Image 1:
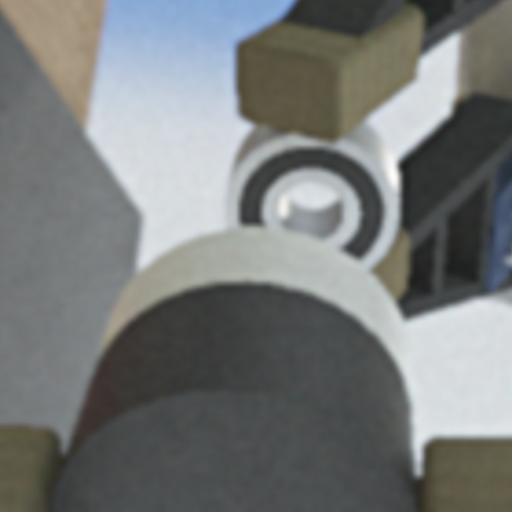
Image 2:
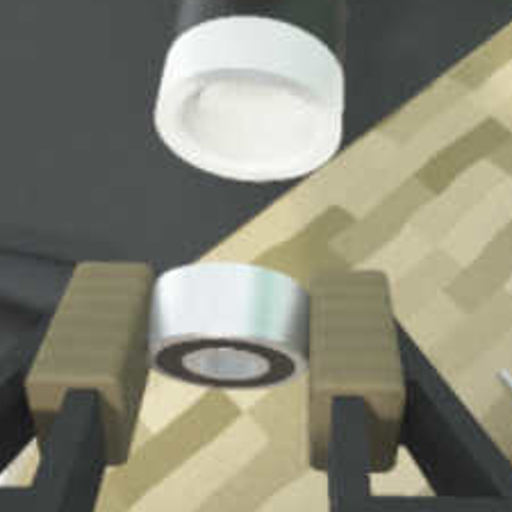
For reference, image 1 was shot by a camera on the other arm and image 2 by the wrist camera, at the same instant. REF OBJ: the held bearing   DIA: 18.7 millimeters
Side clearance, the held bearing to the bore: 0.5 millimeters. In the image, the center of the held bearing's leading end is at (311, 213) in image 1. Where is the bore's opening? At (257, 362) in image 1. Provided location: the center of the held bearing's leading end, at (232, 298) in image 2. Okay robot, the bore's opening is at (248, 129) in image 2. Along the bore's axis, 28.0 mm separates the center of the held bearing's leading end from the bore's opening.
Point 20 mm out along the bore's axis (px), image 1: (271, 256)
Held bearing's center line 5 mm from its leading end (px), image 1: (312, 192)
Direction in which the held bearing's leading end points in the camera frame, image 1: [0.00, 0.50, -0.86]
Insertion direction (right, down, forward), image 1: [0.00, 0.47, -0.88]
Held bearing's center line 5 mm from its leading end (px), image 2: (228, 338)
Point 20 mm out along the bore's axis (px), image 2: (231, 253)
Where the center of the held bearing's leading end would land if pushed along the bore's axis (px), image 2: (256, 113)
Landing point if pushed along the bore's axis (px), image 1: (301, 352)
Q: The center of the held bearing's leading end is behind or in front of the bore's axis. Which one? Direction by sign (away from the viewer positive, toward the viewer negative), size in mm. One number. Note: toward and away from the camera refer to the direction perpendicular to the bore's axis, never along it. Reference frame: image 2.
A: -4
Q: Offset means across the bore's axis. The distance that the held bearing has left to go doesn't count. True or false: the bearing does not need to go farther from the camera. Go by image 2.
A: False
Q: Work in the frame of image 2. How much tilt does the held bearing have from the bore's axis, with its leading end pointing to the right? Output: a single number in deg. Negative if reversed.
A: -2
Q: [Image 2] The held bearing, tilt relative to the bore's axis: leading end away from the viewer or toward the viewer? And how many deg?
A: 0°
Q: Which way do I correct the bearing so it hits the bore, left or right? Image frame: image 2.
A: left
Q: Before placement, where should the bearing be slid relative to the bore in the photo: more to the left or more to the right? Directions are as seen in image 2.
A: It should be slid more to the left.
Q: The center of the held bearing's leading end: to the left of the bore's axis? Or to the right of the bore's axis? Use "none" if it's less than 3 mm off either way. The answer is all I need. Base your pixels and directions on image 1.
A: Right
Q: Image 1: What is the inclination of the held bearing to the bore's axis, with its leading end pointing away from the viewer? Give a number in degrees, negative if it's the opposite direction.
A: +2
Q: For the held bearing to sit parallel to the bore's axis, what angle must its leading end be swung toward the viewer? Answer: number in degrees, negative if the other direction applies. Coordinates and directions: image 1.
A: +2
